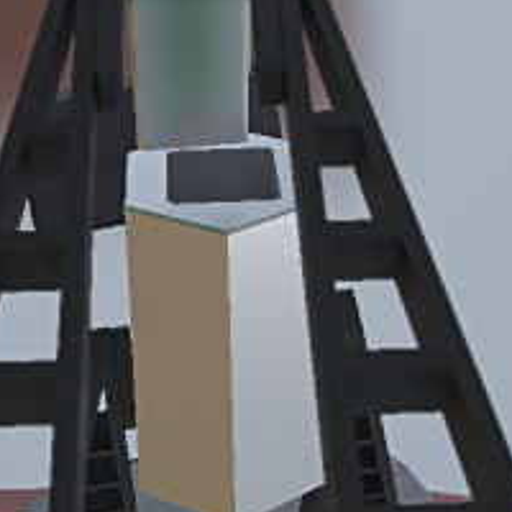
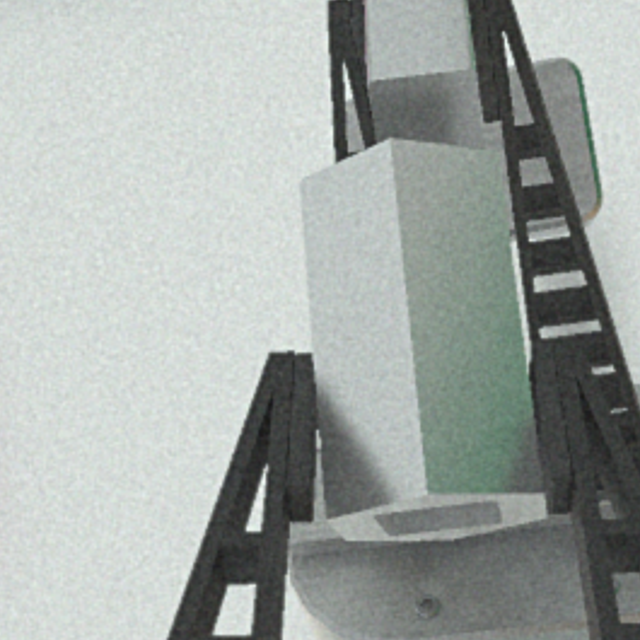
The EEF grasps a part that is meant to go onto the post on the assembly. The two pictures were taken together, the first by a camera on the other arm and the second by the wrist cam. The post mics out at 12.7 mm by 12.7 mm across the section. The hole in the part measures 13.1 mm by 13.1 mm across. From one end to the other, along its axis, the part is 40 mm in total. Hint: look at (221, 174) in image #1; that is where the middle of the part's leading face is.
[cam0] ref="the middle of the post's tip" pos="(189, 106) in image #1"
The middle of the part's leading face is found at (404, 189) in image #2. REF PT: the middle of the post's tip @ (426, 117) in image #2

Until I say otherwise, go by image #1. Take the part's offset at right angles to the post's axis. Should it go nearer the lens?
No
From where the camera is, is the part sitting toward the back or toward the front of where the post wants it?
front
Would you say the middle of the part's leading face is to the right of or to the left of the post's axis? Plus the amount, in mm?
right, 3.6 mm
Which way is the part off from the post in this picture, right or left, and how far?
Right, 3.6 mm
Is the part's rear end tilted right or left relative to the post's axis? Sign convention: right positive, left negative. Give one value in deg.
0
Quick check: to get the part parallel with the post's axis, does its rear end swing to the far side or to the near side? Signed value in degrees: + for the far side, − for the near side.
+20
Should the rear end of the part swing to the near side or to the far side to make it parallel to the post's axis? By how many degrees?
far side, 20°
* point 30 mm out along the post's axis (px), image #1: (194, 267)
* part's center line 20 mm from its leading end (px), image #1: (225, 319)
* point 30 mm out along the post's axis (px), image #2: (442, 307)
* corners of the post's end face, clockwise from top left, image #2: (366, 81), (476, 68), (482, 151), (379, 163)
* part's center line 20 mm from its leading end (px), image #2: (422, 348)
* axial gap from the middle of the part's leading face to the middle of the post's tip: 7.4 mm
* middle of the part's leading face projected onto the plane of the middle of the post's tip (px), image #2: (402, 147)
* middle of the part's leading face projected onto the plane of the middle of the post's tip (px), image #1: (221, 131)
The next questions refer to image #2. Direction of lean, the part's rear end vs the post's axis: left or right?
right
